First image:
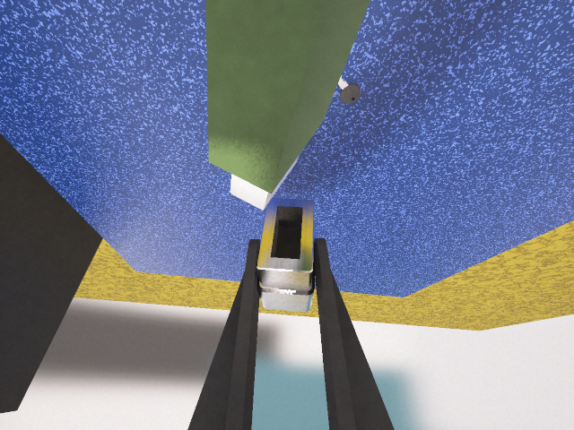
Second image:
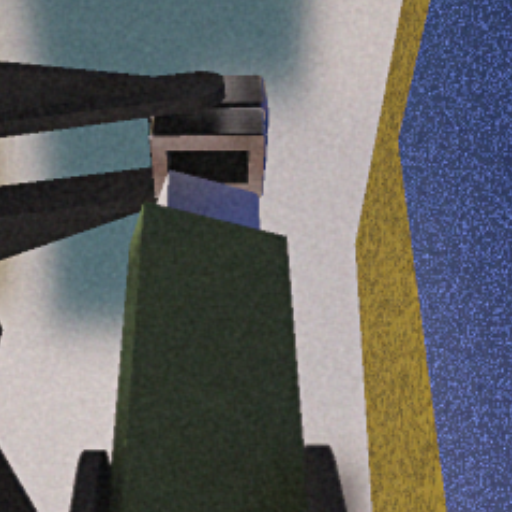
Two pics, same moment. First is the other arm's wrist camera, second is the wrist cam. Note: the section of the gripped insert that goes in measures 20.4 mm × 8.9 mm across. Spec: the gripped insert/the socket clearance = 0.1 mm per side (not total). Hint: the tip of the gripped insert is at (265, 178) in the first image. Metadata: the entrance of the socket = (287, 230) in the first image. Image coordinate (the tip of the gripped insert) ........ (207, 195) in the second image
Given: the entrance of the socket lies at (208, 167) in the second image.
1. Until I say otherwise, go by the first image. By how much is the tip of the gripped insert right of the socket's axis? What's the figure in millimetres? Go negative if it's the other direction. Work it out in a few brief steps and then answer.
Leading end at (265, 178), socket at (287, 230)
Gap along the axis ≈ 23.1 mm
Pushed straight in, it lands at (271, 228)
Its miss has a component of 16.1 px left
Scale that way ≈ 3.01 px/mm
Offset = 16.1 / 3.01 = 5.3 mm
=> -5.3
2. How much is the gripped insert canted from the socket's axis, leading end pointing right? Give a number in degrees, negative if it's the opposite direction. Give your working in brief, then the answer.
Leading end at (265, 178)
30 mm back along its center line: (295, 53)
If it were straight, that would be at (251, 47)
The difference has a component of 43.6 px right
At about 6.0 px/mm, that's 43.6 / 6.0 = 7.3 mm
Its tail end leans asin(7.3 / 30) = 14° that way, so its leading end points left
=> -14
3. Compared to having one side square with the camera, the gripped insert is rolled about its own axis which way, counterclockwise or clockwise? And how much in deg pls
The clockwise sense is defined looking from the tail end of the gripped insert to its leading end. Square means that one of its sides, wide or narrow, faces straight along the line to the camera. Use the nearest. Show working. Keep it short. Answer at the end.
Across its leading end, its midline runs from (251, 171) to (280, 185)
Square to the camera, that would run from (250, 174) to (281, 182)
So it's rolled about 18° clockwise
=> clockwise, 18 degrees
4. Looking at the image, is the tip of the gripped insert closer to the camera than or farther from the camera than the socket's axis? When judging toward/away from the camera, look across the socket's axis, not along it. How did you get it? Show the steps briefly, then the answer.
The first image: leading end at (265, 178), socket at (287, 230)
The second image: leading end at (207, 195), socket at (208, 167)
Let g be the gap along the axis, d the offset away from the first image's camera, and s the offset to the right in the first image
s ≈ -5.3 mm
In the first image it looks 13.6 mm out along the axis: 0.56 g + 0.83 d + 0.05 s = 13.6
In the second image it looks 0.1 mm across the axis (right is positive): 0.98 d + 0.19 s = 0.1
Solving: g = 23.1 mm, d = 1.1 mm
=> farther
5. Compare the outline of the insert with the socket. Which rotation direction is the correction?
Counterclockwise
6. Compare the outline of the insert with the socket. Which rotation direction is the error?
Clockwise
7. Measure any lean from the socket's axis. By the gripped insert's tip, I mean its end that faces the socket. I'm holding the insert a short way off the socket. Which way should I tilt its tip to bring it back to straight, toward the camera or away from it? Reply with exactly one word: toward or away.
toward
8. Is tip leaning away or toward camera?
away
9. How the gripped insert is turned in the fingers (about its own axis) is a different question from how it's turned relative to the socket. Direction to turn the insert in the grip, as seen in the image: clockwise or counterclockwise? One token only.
counterclockwise
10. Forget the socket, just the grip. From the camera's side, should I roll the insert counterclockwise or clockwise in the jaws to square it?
counterclockwise
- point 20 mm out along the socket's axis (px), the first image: (286, 188)
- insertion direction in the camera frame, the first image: [0.02, 0.61, 0.79]
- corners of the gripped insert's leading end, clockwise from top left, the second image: (170, 170), (255, 192), (241, 219), (160, 198)
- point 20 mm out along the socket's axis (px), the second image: (207, 210)
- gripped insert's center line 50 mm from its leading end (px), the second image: (207, 398)
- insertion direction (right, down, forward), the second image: [0.01, -0.73, 0.68]
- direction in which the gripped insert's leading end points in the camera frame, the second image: [0.00, -0.87, 0.49]
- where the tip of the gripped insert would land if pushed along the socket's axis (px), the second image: (208, 146)
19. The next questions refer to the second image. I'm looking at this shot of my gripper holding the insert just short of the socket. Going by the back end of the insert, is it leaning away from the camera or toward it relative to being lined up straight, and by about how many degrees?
Away from the camera, 14°
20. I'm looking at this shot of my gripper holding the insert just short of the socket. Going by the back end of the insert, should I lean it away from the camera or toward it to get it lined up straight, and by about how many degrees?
Toward the camera, 14°
